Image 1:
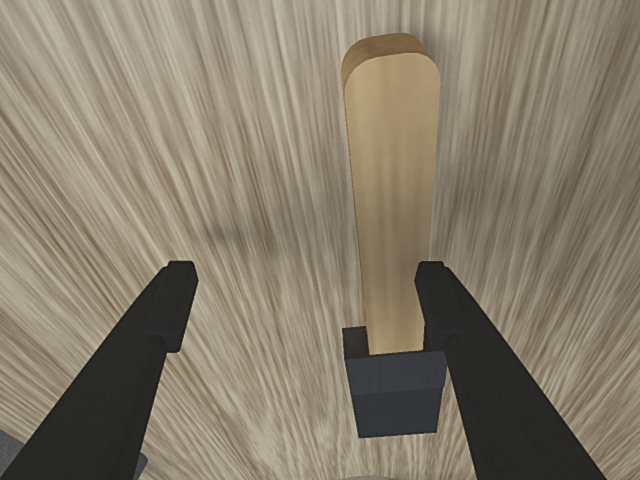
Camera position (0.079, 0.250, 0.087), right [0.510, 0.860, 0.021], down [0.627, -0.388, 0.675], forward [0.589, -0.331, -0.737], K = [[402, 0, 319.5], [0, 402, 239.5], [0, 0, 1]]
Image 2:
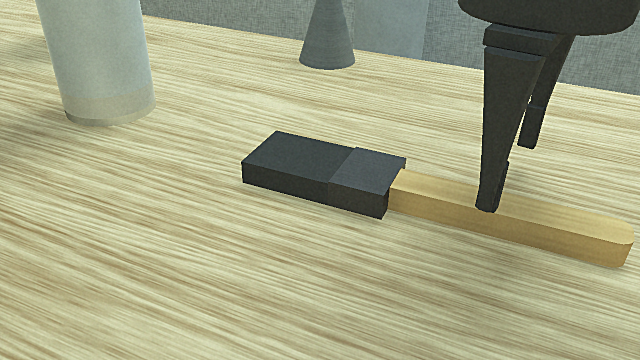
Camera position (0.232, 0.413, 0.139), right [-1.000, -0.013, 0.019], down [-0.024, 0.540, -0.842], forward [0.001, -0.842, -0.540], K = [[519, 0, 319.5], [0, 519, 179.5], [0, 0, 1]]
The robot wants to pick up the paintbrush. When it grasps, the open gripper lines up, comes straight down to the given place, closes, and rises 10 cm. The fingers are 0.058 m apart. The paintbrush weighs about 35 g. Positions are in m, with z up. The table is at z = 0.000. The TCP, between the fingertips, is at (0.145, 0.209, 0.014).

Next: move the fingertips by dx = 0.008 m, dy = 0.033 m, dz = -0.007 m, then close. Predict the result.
It's held firmly, and lifts cleanly.
